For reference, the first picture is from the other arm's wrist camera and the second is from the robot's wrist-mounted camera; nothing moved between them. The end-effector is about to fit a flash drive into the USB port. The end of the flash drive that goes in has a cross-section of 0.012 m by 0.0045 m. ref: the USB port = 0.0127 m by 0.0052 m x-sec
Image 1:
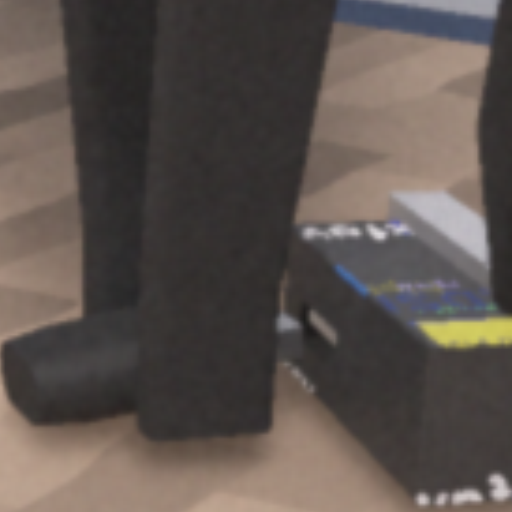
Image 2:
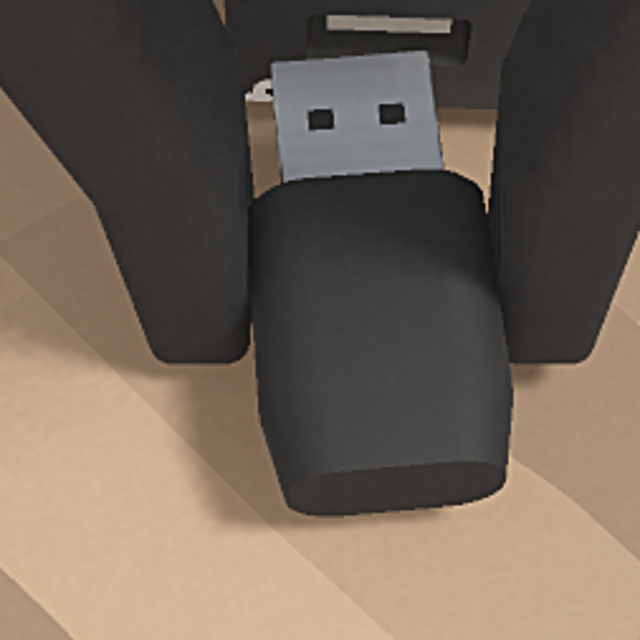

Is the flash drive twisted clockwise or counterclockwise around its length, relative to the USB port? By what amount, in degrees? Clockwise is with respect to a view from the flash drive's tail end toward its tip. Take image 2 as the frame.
counterclockwise, 3°
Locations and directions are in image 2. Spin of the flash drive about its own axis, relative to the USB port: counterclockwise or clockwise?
counterclockwise
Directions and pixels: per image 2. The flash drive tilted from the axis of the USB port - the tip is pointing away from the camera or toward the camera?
toward
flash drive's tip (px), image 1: [282, 328]
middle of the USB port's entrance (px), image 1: [317, 335]
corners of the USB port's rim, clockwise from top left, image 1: [301, 298], [336, 332], [333, 373], [298, 338]
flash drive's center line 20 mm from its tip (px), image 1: [131, 359]
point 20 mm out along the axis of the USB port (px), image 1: [160, 343]
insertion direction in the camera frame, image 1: [0.95, -0.03, 0.30]
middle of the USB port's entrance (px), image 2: [388, 40]
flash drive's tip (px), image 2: [349, 71]
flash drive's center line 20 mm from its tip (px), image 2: [375, 301]
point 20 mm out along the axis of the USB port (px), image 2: [390, 246]
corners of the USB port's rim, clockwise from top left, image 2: [308, 14], [472, 20], [466, 66], [306, 60]
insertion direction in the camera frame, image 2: [0.00, -0.80, 0.59]
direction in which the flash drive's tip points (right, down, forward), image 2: [-0.10, -0.87, 0.49]
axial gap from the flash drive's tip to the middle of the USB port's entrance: 3.4 mm
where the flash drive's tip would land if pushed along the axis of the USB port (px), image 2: [349, 39]
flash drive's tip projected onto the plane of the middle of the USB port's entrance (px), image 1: [308, 327]
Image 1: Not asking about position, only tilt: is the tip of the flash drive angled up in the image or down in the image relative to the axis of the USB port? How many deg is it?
up, 8°
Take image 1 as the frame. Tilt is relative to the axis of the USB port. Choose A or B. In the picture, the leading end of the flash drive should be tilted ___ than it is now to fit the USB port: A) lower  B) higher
A
